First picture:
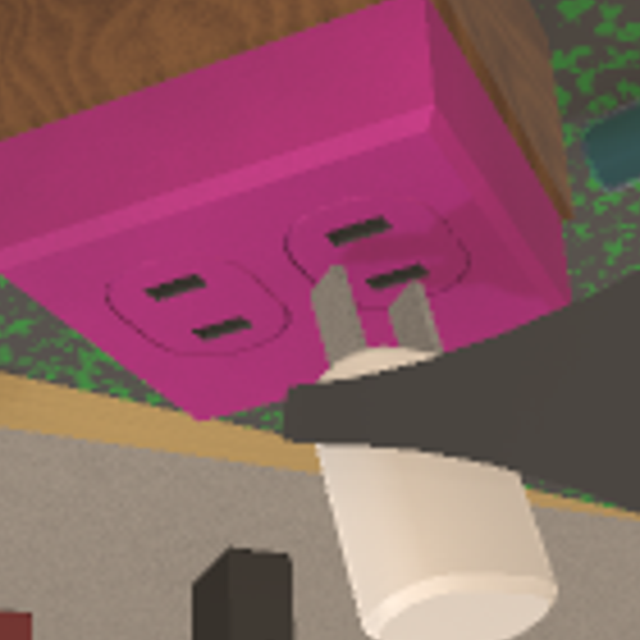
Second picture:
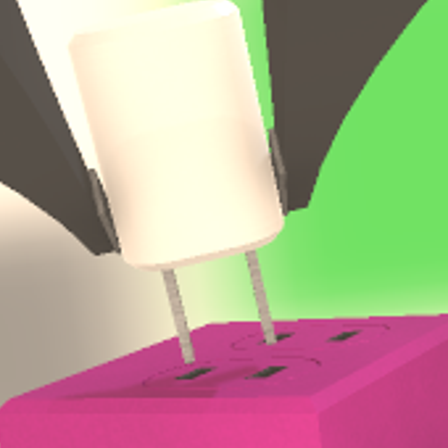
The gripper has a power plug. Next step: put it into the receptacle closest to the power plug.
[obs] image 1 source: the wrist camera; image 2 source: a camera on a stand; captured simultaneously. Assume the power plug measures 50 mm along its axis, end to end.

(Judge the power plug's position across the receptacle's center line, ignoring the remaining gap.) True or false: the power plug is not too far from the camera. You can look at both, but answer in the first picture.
False
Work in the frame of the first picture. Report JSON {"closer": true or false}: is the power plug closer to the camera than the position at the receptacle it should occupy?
{"closer": false}
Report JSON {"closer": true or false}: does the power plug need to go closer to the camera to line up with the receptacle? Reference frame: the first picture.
{"closer": true}
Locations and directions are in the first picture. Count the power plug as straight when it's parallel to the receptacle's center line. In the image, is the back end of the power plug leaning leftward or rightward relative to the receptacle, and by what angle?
Rightward, 10°
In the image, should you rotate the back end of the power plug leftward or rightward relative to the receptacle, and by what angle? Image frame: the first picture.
Leftward, 10°
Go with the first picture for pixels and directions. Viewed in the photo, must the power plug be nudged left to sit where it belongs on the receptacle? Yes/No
No
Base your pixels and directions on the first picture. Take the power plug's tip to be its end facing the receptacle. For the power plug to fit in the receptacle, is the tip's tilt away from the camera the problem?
Yes
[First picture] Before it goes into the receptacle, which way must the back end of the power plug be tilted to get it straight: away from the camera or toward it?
The back end must be tilted 4° away from the camera.
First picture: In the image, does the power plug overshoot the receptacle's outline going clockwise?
No.
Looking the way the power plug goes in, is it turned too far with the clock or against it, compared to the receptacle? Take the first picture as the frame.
Against it
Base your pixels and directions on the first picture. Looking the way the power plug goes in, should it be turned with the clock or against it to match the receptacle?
With it
